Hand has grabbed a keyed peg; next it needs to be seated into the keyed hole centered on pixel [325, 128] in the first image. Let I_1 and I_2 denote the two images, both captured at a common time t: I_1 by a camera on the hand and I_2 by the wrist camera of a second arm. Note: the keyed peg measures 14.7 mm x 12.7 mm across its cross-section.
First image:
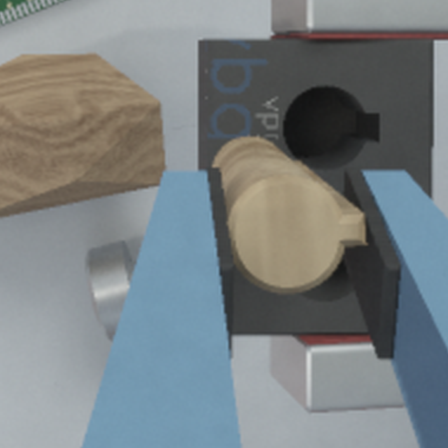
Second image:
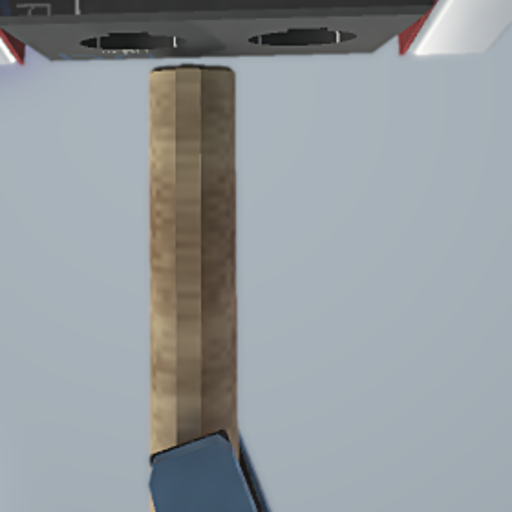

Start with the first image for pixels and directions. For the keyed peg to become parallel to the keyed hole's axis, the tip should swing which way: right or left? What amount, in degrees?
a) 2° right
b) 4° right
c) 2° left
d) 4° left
c

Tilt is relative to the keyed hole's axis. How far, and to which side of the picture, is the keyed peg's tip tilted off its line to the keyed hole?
2° to the right
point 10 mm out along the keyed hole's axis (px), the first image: [335, 132]
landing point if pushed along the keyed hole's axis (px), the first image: [248, 172]
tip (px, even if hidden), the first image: [249, 173]
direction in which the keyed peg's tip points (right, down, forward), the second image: [0.00, -1.00, 0.05]
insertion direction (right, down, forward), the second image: [-0.02, -1.00, 0.08]
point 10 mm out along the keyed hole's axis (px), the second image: [134, 117]
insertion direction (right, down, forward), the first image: [0.00, -0.02, 1.00]

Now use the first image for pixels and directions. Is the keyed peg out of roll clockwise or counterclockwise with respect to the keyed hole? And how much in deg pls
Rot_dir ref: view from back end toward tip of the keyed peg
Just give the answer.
4° counterclockwise

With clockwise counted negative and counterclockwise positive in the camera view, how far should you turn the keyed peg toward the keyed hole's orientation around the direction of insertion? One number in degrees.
-4°
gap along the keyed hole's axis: 2.1 mm

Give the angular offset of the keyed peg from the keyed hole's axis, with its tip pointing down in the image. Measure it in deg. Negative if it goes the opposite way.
1

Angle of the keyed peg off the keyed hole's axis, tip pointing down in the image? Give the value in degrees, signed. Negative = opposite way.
1

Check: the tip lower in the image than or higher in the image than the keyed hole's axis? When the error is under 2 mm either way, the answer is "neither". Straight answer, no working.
lower

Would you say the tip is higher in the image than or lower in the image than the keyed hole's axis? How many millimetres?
7.5 mm lower
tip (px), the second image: [192, 67]
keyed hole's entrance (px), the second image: [133, 42]
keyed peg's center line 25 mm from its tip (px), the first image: [259, 189]
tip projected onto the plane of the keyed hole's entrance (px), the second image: [191, 53]

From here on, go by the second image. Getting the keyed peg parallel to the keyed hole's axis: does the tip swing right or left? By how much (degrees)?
1° left
